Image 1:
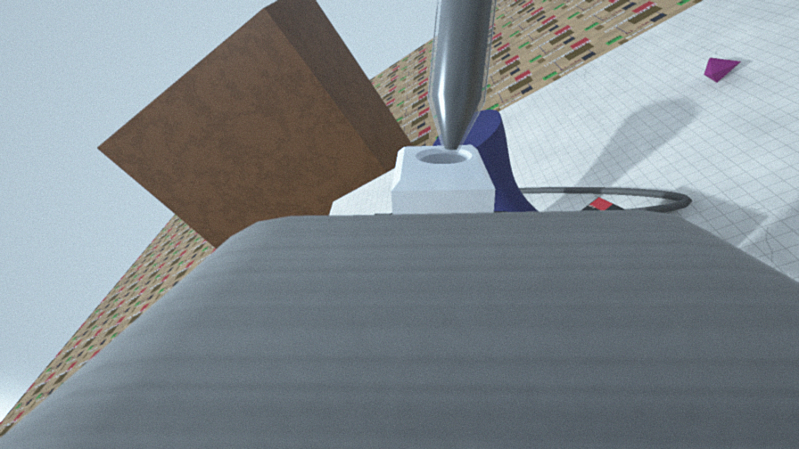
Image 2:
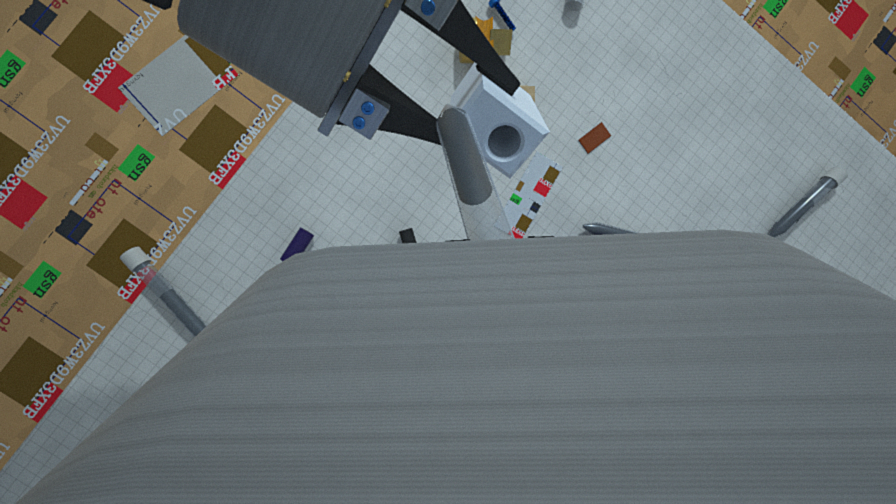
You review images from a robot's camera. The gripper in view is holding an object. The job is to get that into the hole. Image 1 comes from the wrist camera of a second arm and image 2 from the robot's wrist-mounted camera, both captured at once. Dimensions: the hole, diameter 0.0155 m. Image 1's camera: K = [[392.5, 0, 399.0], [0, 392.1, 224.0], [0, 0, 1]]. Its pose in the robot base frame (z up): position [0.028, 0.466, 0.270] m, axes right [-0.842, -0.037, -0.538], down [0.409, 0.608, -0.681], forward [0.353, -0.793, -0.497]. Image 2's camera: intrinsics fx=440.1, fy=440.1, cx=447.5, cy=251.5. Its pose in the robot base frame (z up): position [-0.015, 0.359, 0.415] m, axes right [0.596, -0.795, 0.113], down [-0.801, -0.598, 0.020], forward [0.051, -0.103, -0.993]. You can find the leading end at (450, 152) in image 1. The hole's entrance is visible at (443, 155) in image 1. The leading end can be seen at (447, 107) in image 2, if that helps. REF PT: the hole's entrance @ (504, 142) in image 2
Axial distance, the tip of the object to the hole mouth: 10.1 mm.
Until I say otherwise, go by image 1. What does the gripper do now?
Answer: Tilt the object's tail end 5.4° left and 20.2° to the near side, pivoting on its leading end. Move the object 2.0 mm left and 31.6 mm to the far side. Then push it straight in.
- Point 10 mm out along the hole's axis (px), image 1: (443, 125)
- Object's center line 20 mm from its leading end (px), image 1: (459, 69)
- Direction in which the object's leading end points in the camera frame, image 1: [-0.09, 0.99, 0.12]
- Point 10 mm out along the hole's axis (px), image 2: (506, 149)
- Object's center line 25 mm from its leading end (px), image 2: (458, 140)
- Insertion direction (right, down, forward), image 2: [0.04, -0.52, 0.85]
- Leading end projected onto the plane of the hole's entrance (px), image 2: (448, 101)
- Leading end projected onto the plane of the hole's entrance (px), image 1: (449, 190)
